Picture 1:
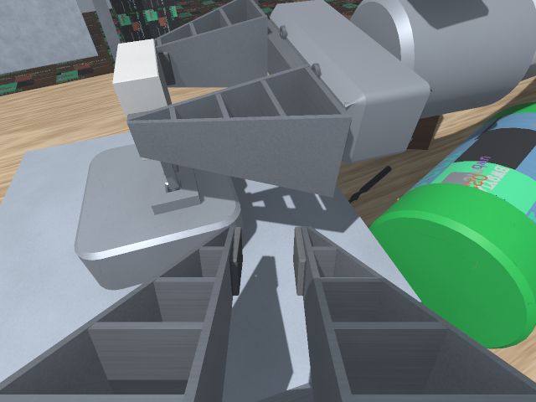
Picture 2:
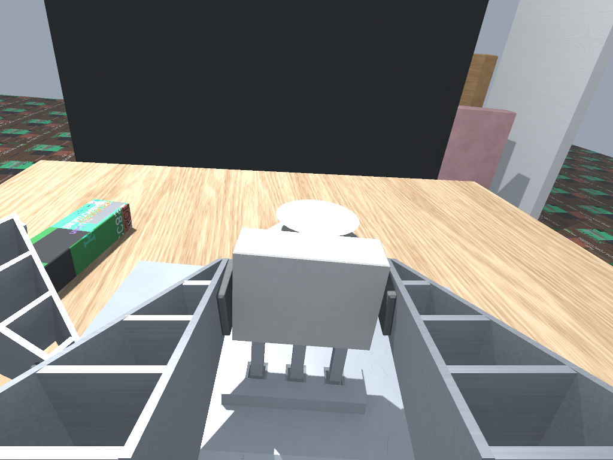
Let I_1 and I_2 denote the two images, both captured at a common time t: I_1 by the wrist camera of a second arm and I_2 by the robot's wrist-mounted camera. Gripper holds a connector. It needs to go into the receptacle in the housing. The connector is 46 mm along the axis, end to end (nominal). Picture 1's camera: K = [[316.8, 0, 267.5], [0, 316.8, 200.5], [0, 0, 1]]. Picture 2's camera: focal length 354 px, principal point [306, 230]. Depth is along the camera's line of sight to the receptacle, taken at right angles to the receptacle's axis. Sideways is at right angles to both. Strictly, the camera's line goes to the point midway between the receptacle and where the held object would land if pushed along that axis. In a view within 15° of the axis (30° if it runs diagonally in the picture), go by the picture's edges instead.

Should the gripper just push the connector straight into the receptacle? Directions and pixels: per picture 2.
Yes. It's lined up and straight, so guide it straight in.
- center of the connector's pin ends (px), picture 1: [171, 168]
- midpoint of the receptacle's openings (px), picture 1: [171, 169]
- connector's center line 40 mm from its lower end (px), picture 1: [141, 74]
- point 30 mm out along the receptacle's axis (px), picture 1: [149, 103]
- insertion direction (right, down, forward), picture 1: [0.05, 0.73, 0.68]
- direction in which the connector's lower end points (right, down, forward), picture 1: [0.05, 0.72, 0.69]
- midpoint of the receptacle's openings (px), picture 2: [295, 373]
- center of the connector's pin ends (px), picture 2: [296, 373]
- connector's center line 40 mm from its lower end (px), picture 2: [309, 264]
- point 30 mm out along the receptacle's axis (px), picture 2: [305, 295]
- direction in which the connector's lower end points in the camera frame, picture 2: [-0.10, 0.88, 0.46]
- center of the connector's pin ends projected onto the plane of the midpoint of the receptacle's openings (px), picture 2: [296, 374]
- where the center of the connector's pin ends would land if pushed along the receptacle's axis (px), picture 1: [172, 168]
